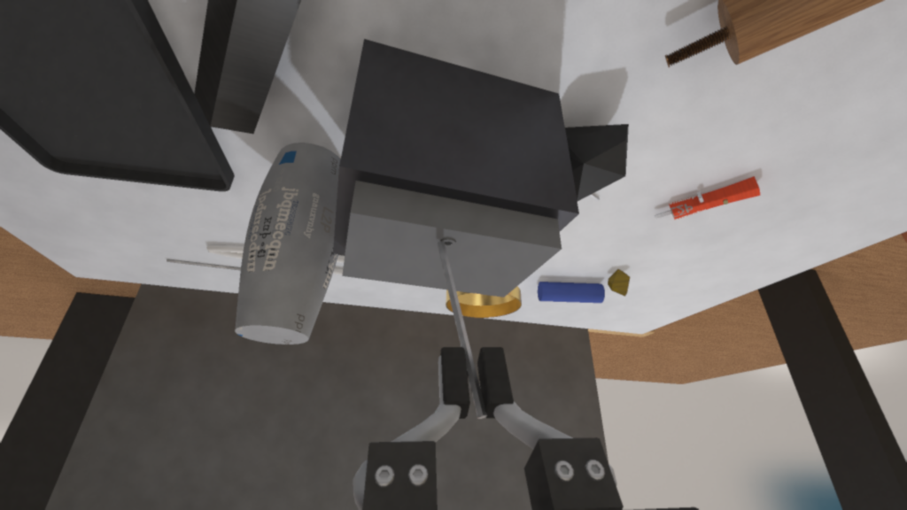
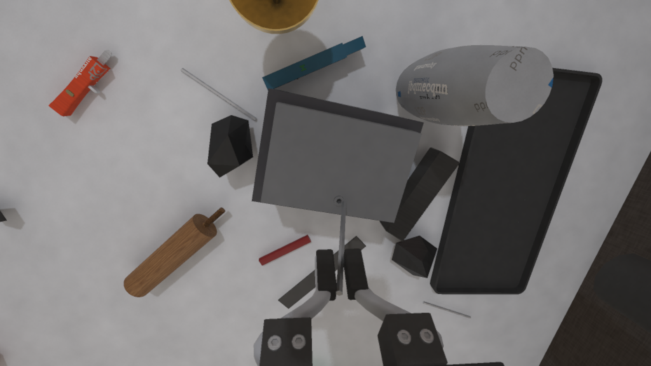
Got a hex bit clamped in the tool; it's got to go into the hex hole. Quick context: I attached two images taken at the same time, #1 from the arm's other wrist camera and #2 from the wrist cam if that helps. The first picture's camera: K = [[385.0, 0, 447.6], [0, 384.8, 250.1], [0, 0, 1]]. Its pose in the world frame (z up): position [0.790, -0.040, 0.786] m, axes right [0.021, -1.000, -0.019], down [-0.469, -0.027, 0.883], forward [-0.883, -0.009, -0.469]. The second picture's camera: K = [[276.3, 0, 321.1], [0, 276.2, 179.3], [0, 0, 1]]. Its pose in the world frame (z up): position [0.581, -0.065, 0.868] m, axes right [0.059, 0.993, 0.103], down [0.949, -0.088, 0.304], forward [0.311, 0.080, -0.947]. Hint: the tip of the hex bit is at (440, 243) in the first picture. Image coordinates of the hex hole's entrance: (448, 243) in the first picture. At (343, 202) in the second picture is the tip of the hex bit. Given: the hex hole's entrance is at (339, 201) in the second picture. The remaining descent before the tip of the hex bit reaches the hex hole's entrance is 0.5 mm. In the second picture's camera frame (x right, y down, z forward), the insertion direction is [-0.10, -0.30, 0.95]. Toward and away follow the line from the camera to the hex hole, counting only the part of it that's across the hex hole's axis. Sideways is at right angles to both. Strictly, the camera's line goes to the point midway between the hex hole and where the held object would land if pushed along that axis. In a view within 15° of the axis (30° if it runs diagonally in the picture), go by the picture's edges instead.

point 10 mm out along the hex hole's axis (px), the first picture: (447, 265)
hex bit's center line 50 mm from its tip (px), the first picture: (467, 356)
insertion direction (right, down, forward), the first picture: [0.02, -0.88, 0.47]
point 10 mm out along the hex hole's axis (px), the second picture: (341, 207)
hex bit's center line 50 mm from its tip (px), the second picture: (341, 259)
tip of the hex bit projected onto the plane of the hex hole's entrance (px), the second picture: (343, 202)
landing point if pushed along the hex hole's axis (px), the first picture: (440, 241)
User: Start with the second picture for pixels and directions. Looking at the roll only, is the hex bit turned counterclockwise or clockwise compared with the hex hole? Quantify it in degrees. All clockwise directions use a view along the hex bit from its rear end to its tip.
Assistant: Hard to tell from this view: somewhere between 19.0 deg clockwise and 32.0 deg counterclockwise. I'd look again from closer, or from another side.
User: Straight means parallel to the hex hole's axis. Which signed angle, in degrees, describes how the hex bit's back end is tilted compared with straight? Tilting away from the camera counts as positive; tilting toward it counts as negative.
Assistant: +4.8°
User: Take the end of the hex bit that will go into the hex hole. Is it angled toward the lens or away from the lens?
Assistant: Toward the lens
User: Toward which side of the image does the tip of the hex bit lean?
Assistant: Right
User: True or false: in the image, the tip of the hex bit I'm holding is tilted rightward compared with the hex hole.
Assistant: True
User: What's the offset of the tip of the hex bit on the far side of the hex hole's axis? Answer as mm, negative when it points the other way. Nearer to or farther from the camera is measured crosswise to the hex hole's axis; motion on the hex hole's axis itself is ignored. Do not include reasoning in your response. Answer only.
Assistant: +2.2
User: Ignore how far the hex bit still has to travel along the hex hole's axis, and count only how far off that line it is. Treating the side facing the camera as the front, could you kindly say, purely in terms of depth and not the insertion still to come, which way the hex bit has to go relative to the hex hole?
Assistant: Toward the front
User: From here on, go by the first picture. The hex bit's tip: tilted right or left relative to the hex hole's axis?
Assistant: left
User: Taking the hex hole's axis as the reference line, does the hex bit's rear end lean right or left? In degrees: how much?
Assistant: right, 12.1 deg
